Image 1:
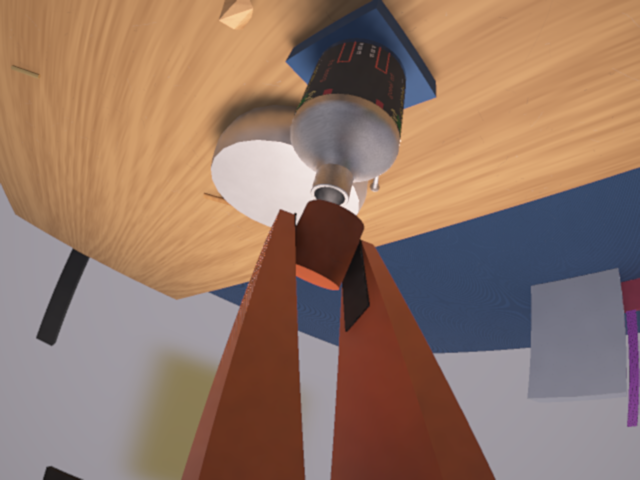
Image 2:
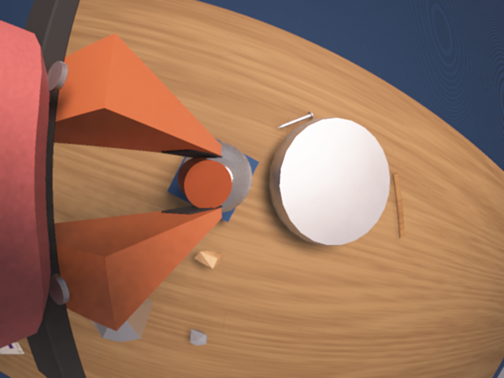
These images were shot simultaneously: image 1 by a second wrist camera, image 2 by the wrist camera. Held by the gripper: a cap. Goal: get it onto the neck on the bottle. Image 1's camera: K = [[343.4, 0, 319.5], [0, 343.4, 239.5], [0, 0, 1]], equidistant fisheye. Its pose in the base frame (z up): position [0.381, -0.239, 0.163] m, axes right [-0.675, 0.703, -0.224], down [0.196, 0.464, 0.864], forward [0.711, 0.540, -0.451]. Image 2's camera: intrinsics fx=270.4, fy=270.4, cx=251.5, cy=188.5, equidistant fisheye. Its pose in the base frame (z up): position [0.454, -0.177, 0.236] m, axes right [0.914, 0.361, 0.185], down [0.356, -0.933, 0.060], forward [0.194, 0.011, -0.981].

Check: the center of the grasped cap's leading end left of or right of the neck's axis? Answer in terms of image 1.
right
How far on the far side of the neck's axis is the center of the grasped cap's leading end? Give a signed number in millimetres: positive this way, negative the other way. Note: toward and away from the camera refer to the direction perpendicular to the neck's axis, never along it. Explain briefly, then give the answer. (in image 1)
Leading end at (335, 216), neck at (329, 196)
Gap along the axis ≈ 14.0 mm
Pushed straight on, it lands at (343, 182)
Its miss has a component of 17.7 px closer to the camera
Scale that way ≈ 1.65 px/mm
Offset = 17.7 / 1.65 = 10.7 mm
So: -10.7
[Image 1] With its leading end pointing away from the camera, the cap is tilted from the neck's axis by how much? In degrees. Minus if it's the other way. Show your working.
Leading end at (335, 216)
20 mm back along its center line: (309, 272)
If it were straight, that would be at (321, 273)
The difference has a component of 4.3 px farther from the camera
At about 1.22 px/mm, that's 4.3 / 1.22 = 3.5 mm
Its tail end leans asin(3.5 / 20) = 10° that way, so its leading end points closer to the camera
So: -10
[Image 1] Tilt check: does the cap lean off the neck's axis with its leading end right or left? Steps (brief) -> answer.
Leading end at (335, 216)
20 mm back along its center line: (309, 272)
If it were straight, that would be at (321, 273)
The difference has a component of 11.5 px left
At about 3.37 px/mm, that's 11.5 / 3.37 = 3.4 mm
Its tail end leans asin(3.4 / 20) = 10° that way, so its leading end points right
So: right
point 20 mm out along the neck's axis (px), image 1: (317, 244)
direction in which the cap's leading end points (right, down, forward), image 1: [0.40, -0.87, 0.28]
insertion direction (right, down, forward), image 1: [0.22, -0.86, 0.45]
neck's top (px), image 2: (219, 178)
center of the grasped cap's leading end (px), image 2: (197, 178)
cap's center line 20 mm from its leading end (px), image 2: (208, 184)
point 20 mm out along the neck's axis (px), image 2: (222, 179)
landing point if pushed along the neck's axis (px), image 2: (198, 177)
